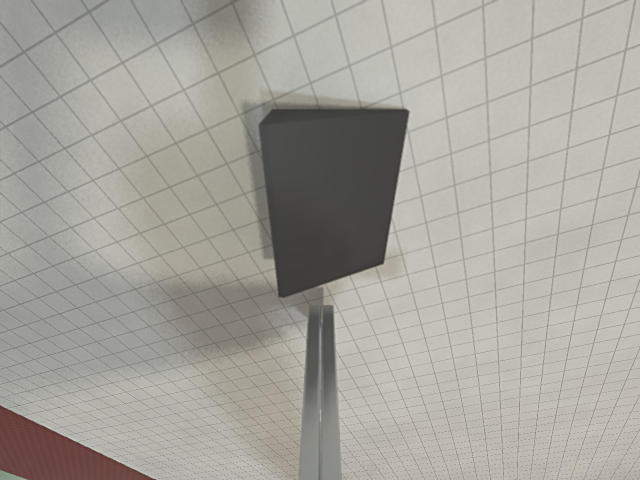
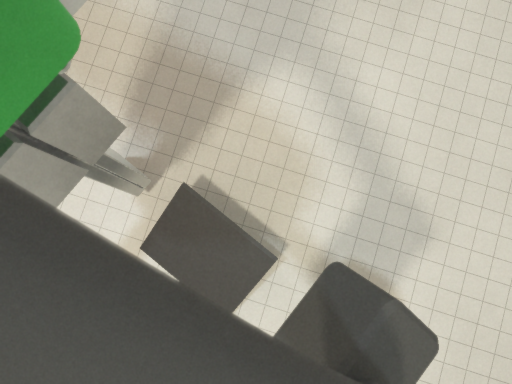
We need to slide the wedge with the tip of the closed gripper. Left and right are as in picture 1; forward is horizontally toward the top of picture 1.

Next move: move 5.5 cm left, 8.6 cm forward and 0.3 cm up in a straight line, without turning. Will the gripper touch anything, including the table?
Yes.
